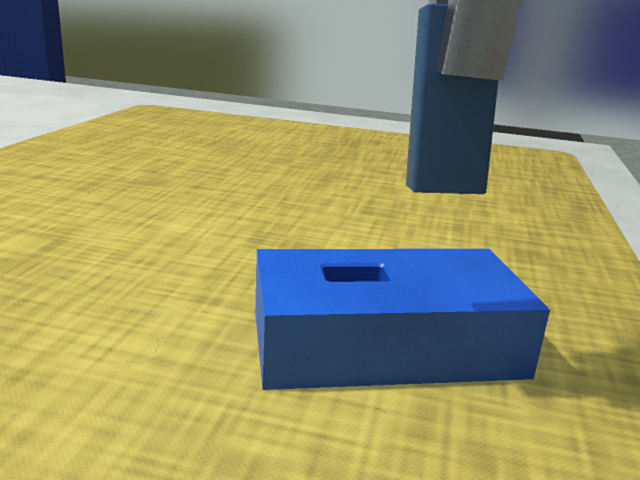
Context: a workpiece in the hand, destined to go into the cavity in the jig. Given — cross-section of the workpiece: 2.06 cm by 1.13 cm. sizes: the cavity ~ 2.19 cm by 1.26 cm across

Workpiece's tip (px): x=444, y=190
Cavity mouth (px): x=356, y=272
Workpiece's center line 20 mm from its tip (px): x=451, y=117
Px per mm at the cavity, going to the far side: 1.3
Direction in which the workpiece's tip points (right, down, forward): [-0.04, 0.97, 0.25]
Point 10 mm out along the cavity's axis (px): x=358, y=245
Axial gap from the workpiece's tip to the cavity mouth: 38 mm
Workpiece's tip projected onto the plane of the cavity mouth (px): x=427, y=309
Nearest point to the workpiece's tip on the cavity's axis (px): x=366, y=162
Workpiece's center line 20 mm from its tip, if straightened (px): x=455, y=119
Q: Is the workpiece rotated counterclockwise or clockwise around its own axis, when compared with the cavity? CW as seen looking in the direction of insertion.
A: Clockwise
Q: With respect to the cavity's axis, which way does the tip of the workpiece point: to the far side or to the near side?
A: Near side
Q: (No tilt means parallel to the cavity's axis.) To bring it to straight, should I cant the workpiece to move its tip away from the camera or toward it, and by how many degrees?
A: Tip away from the camera, 8°
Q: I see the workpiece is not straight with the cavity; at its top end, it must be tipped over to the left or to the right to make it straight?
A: It must be tipped to the right.
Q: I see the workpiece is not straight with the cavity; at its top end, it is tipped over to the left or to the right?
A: It is tipped to the left.
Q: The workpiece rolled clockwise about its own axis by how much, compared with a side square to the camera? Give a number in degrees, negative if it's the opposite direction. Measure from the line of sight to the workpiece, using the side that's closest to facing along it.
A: -16
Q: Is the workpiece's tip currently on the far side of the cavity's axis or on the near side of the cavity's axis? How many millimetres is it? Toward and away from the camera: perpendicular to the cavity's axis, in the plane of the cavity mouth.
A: 20 mm to the near side
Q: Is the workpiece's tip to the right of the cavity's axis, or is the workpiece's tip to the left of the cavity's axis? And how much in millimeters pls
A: 24 mm right
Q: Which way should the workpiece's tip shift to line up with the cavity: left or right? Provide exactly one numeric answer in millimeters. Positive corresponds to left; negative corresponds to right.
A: 24
